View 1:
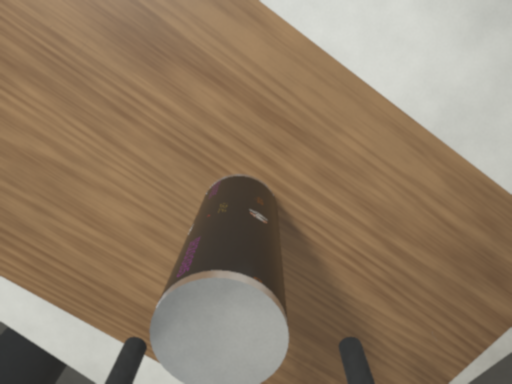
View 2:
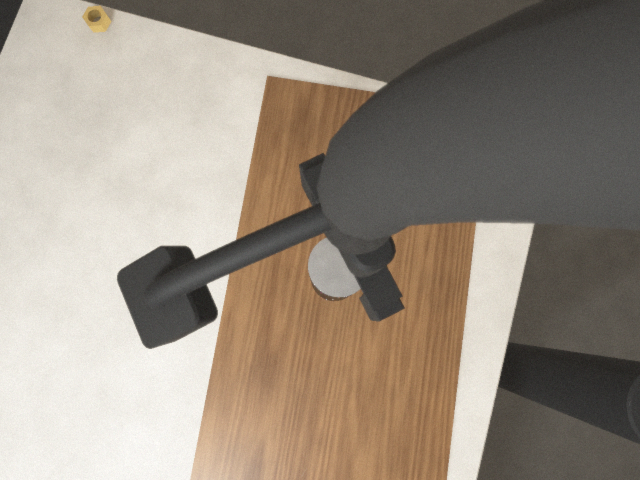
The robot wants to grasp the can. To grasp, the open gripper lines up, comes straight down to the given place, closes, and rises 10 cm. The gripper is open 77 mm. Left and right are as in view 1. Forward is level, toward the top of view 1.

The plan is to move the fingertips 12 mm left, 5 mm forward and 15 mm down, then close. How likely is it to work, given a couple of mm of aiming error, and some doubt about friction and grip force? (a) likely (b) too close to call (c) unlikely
a

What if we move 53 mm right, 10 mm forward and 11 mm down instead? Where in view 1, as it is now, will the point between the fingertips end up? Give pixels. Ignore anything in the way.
(368, 308)

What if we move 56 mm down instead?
(247, 272)

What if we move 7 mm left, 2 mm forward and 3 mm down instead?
(225, 334)

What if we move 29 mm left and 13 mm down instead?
(178, 322)

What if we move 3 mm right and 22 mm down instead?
(250, 311)

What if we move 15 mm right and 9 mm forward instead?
(280, 326)

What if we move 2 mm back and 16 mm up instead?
(239, 380)

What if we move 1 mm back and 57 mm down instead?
(247, 272)
